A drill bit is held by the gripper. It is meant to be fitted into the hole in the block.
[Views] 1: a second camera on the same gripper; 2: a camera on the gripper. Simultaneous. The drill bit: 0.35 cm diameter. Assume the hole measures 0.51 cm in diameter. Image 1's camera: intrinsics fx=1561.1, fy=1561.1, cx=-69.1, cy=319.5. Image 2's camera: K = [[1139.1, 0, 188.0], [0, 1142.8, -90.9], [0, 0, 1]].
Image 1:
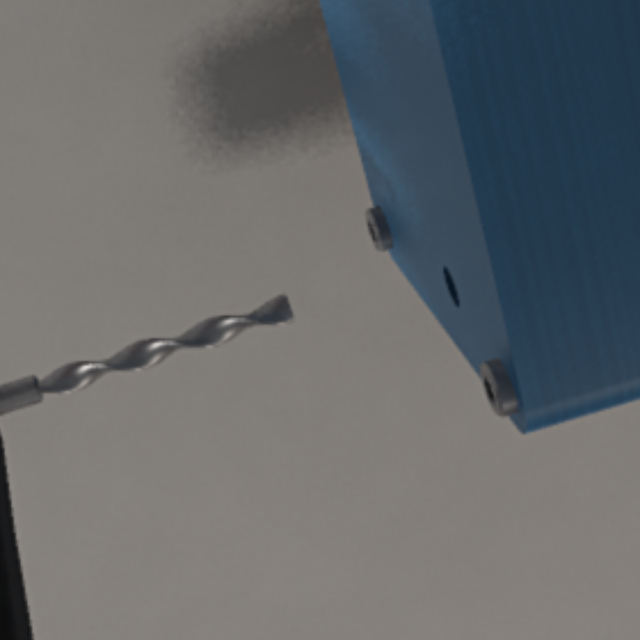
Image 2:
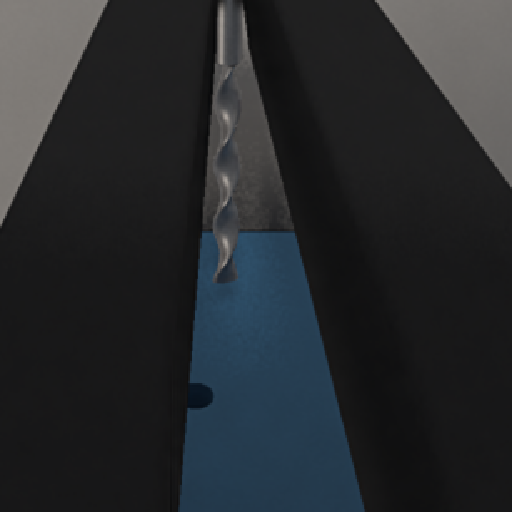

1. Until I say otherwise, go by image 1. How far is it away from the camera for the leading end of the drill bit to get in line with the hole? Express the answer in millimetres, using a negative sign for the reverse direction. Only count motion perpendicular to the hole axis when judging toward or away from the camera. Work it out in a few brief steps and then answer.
Image 1: leading end at (290, 307), hole at (451, 286)
Image 2: leading end at (225, 279), hole at (195, 395)
Let g be the gap along the axis, d the offset away from image 1's camera, and s the offset downward in image 1
s ≈ -3.4 mm
In image 1 it looks 17.8 mm out along the axis: 0.98 g + 0.17 d = 17.8
In image 2 it looks 3.9 mm across the axis (right is positive): -0.45 d - 0.89 s = 3.9
Solving: g = 18.5 mm, d = -1.9 mm
So: 1.9
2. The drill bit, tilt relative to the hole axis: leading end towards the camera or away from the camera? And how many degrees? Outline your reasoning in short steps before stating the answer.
If it were straight, the drill bit would be seen about 85° from end-on
It's seen about 85° from end-on
Its back end leans 85 - 85 = 0°
So: 0 deg
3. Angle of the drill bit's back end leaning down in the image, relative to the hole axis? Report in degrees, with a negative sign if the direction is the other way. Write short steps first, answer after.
Leading end at (290, 307)
30 mm back along its center line: (48, 384)
If it were straight, that would be at (48, 384)
The difference has a component of 0.0 px up in the image
At about 8.31 px/mm, that's 0.0 / 8.31 = 0.0 mm
Its back end leans asin(0.0 / 30) = 0° that way
So: 0
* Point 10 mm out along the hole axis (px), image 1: (367, 313)
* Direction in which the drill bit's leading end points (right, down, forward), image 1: [0.94, -0.31, -0.14]
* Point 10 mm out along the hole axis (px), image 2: (195, 333)
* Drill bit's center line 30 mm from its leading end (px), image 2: (227, 69)
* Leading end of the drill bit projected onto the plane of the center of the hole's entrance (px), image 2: (224, 396)
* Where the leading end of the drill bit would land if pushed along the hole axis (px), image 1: (444, 258)
